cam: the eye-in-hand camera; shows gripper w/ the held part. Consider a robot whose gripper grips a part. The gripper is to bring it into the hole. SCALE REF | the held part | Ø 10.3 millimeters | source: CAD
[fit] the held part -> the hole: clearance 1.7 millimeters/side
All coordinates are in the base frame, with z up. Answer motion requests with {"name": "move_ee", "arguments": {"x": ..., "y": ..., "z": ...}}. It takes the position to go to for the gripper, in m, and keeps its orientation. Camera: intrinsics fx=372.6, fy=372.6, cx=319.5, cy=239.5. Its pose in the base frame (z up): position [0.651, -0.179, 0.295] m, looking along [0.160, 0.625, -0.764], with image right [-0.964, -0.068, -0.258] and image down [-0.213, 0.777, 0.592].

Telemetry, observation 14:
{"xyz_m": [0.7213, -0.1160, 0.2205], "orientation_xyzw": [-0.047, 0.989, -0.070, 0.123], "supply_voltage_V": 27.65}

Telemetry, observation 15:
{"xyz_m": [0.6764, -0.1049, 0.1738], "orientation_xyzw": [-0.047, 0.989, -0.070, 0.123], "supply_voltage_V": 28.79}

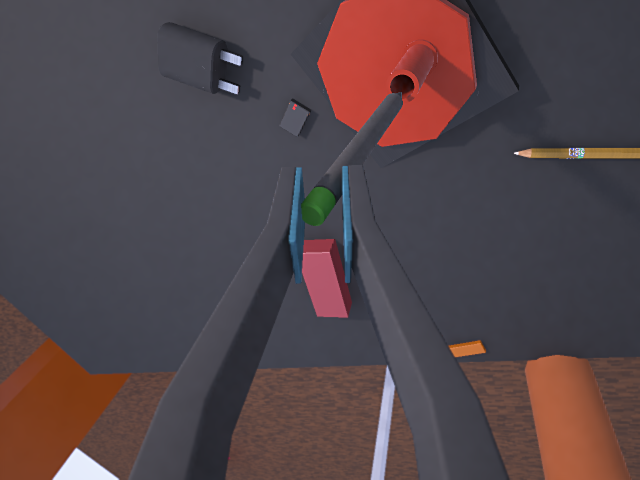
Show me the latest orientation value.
[-0.047, 0.989, -0.070, 0.123]

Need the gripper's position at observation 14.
[0.7213, -0.1160, 0.2205]

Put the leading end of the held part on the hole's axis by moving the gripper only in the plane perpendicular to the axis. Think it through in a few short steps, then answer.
Now at [0.6764, -0.1049, 0.1738]
Move by [0.0002, -0.0028, 0.0004]
x: 0.6764 + 0.0002 = 0.6766
y: -0.1049 - 0.0028 = -0.1077
z: 0.1738 + 0.0004 = 0.1742
Final answer: {"name": "move_ee", "arguments": {"x": 0.6766, "y": -0.1077, "z": 0.1742}}
